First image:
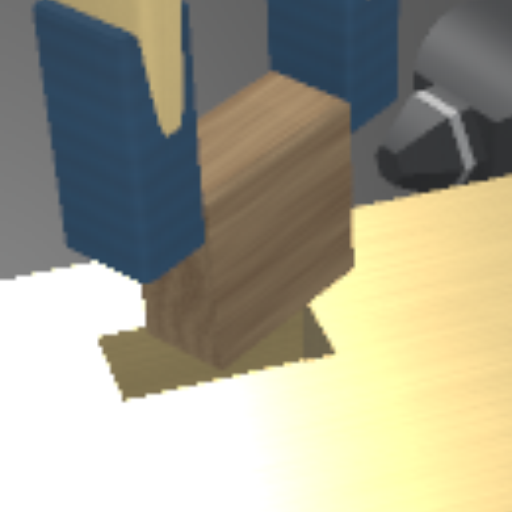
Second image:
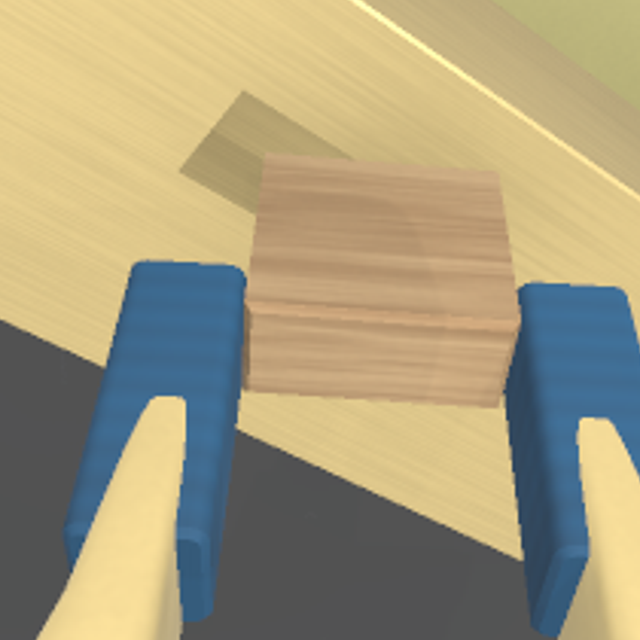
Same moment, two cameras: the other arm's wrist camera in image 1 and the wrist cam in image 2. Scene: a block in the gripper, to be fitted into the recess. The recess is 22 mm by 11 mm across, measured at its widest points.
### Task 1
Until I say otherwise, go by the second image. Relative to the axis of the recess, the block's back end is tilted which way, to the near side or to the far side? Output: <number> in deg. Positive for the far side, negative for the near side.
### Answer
0

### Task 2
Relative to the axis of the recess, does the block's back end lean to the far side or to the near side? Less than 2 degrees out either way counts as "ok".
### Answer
ok

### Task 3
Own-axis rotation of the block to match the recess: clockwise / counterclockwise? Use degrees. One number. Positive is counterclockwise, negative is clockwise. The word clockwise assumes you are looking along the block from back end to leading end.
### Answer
-32

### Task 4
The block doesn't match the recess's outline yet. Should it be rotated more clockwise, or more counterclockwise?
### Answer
It should be rotated more clockwise.

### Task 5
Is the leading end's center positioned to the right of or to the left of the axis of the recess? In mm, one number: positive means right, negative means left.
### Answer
6.2

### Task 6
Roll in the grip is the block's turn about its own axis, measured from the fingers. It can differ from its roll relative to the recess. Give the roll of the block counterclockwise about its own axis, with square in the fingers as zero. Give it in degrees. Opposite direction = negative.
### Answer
-1

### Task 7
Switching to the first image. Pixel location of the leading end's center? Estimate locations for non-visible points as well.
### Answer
x=252, y=304

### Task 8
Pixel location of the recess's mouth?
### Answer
x=215, y=345

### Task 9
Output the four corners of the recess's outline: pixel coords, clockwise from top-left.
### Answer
x=95, y=336, x=301, y=291, x=337, y=354, x=123, y=403

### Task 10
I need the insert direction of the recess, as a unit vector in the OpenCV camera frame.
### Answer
[-0.01, 0.69, 0.72]

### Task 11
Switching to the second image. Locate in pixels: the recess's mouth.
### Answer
x=310, y=191

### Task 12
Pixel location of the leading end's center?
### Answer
x=377, y=202

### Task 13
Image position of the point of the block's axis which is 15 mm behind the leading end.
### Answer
x=377, y=313

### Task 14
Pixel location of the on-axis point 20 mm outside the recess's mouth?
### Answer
x=301, y=345

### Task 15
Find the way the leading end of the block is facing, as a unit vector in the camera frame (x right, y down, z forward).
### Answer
[0.00, -0.64, 0.77]

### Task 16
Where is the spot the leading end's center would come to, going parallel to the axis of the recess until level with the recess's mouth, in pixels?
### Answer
x=377, y=193

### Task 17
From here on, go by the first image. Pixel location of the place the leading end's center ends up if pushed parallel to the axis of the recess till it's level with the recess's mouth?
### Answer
x=253, y=314
